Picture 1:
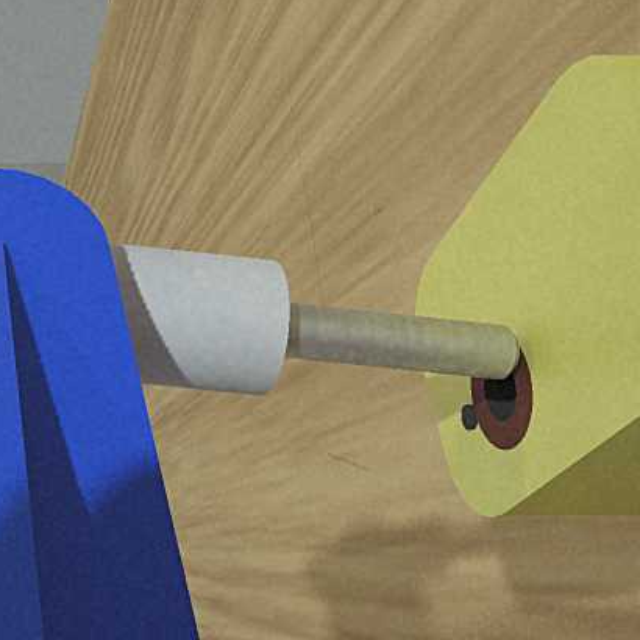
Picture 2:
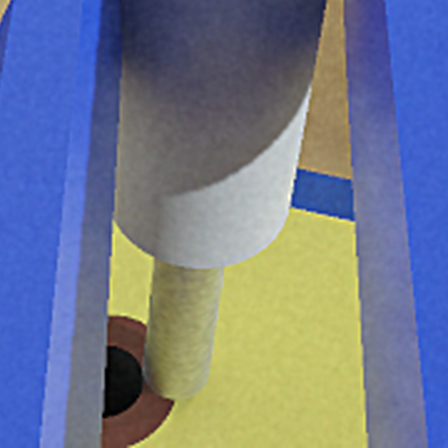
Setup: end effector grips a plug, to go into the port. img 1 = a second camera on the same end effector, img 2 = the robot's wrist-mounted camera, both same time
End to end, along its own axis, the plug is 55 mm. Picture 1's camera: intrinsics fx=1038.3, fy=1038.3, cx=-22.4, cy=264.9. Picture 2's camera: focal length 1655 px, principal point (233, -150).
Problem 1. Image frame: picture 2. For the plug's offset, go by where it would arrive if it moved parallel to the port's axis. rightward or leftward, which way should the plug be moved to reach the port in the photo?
leftward

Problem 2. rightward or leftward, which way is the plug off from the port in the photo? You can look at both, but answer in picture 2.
rightward

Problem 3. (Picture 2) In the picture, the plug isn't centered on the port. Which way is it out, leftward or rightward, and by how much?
Rightward, 4 mm

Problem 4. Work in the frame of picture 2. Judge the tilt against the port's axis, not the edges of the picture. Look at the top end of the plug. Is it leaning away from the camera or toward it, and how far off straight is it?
Away from the camera, 2.8 degrees

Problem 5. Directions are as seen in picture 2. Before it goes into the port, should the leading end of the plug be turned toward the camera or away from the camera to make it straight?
away

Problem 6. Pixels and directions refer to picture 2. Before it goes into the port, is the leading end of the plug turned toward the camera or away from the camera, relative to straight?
toward

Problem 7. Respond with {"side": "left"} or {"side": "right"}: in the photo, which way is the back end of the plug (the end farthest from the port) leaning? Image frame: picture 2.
{"side": "right"}
